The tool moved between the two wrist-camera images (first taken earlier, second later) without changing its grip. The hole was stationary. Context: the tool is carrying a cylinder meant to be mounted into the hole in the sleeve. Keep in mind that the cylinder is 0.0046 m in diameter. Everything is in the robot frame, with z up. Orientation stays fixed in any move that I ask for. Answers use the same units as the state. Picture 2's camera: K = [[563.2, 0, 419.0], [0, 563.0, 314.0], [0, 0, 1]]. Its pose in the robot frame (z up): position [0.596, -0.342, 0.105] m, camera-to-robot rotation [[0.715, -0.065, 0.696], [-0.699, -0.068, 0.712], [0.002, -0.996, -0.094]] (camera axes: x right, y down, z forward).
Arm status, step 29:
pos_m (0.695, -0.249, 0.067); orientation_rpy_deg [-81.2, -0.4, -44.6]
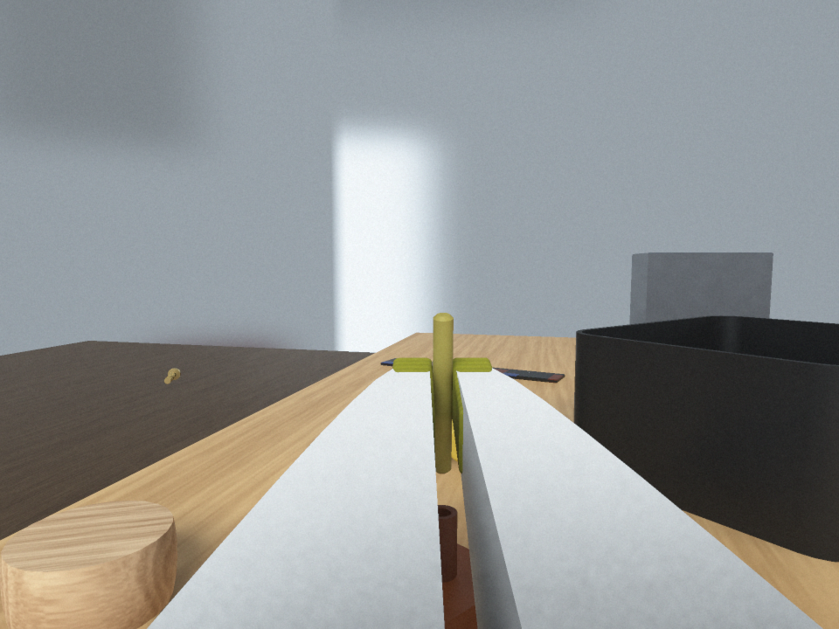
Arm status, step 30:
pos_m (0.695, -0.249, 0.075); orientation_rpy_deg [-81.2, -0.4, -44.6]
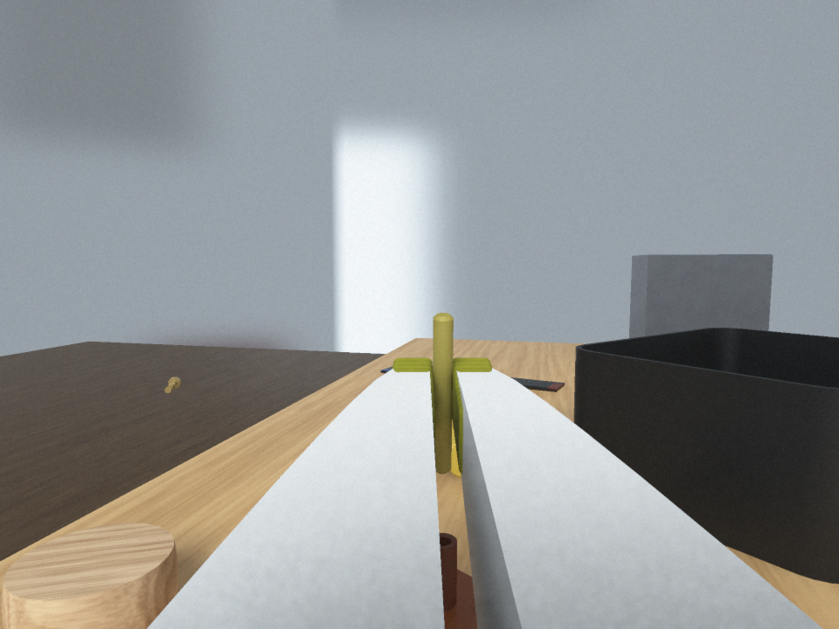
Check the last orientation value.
[-81.2, -0.4, -44.6]

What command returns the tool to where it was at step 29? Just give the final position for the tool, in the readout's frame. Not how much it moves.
(0.695, -0.249, 0.067)

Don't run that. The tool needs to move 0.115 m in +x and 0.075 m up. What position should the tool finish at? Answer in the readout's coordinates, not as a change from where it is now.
(0.810, -0.249, 0.150)

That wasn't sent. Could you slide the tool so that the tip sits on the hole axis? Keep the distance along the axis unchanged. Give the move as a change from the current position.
(0.000, 0.000, 0.000)
